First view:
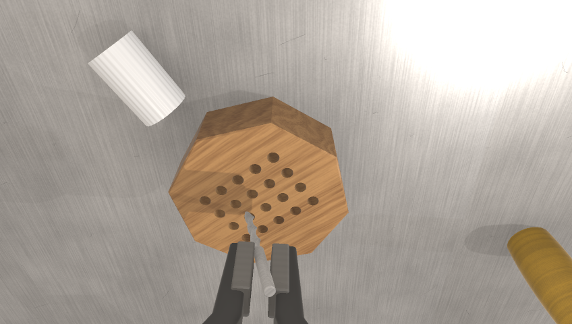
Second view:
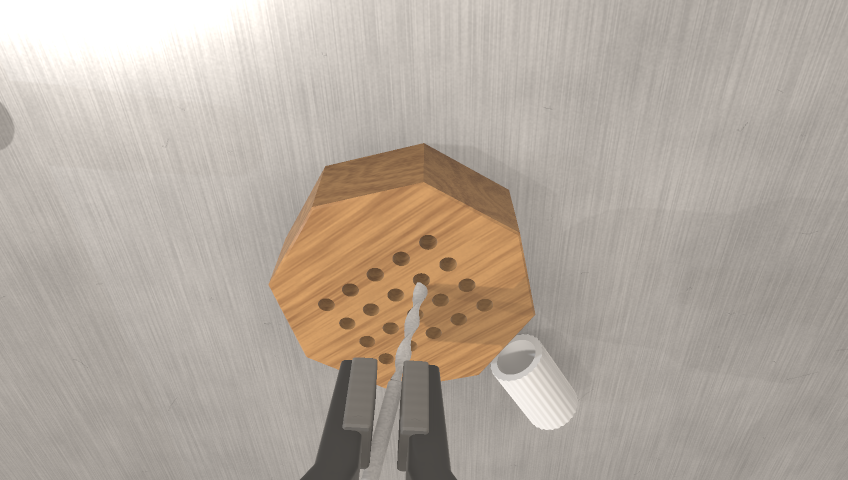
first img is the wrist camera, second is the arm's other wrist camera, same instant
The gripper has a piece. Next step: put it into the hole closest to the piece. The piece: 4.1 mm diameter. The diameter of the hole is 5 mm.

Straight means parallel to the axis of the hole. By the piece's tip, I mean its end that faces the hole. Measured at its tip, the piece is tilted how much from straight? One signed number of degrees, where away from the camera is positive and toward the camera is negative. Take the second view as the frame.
-16°
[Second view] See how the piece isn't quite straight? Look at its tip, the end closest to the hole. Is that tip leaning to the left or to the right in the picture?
Right
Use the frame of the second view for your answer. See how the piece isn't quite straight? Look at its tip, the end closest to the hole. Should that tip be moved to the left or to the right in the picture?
Left
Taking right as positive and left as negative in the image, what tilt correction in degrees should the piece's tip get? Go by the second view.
-12°
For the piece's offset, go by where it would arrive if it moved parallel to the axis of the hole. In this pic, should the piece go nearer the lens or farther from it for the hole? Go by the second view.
Nearer
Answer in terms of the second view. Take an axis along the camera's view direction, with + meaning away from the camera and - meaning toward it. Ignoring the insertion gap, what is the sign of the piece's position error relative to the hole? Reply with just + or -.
+
